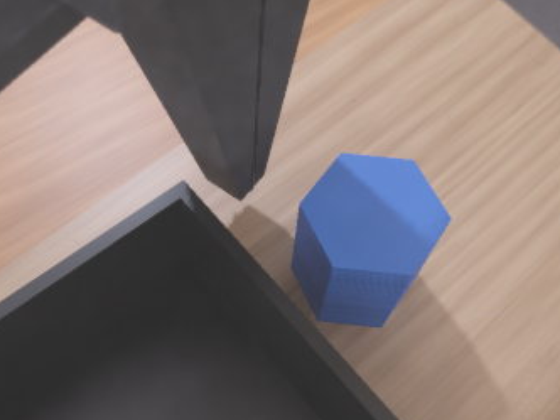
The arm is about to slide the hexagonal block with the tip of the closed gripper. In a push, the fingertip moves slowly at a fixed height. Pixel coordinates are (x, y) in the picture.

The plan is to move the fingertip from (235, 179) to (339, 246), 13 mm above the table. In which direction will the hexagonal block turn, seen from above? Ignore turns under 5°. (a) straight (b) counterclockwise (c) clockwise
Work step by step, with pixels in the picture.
In the picture, it goes mostly right.
The center of mass is at (362, 246). Projected to the push's height, it's at (357, 258).
The push's line passes through the center of mass.
Pushing right, through the center of mass, slides it with almost no turn.
Answer: a
